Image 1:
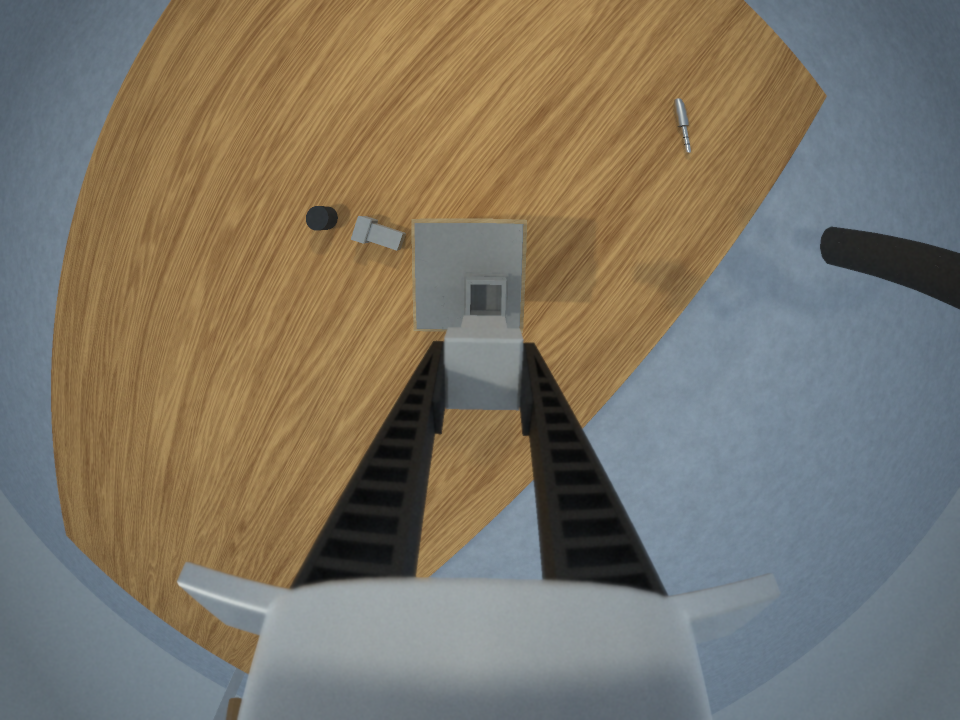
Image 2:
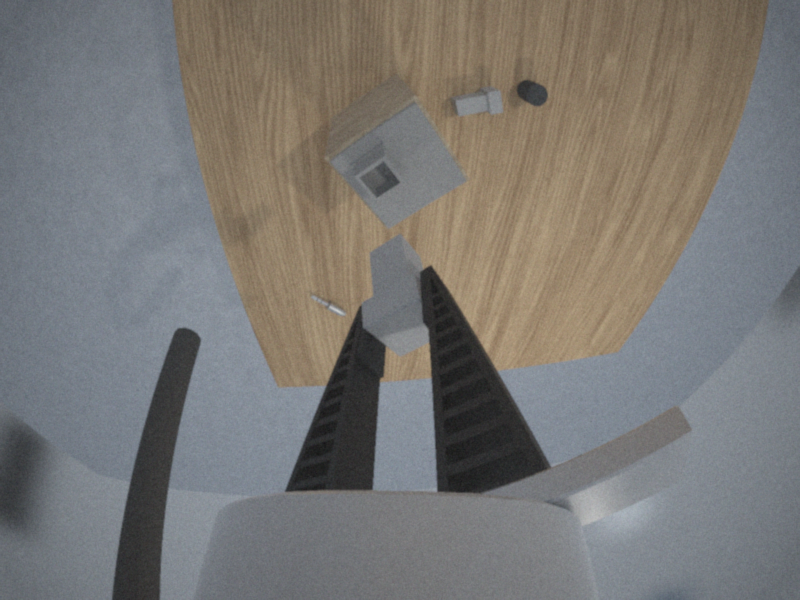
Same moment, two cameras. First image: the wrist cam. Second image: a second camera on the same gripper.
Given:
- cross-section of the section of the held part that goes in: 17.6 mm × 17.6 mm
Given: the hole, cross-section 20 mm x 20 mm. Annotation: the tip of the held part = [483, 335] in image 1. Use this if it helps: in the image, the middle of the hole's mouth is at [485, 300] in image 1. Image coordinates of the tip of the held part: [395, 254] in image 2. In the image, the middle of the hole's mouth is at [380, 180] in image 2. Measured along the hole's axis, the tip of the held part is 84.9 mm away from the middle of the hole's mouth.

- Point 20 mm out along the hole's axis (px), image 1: [485, 306]
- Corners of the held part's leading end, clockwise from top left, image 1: [463, 315], [504, 316], [503, 355], [463, 354]
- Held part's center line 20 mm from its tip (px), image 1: [483, 349]
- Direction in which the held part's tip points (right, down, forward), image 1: [0.01, -0.33, 0.94]
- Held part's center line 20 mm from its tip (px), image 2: [400, 282]
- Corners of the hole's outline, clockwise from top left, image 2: [359, 177], [383, 161], [400, 182], [376, 198]
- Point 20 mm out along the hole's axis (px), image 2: [382, 193]
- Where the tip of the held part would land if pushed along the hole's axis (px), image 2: [381, 179]
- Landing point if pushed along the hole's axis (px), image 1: [484, 299]

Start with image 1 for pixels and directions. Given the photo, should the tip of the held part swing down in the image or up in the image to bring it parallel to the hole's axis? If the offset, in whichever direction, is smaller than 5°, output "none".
none

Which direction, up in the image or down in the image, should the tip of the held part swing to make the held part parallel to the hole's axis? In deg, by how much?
0°

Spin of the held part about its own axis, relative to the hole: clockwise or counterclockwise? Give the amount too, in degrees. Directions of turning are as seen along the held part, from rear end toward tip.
0°

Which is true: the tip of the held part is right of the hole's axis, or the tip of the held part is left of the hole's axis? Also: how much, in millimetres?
1 mm left

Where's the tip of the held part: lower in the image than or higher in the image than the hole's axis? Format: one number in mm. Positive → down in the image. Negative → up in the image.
0
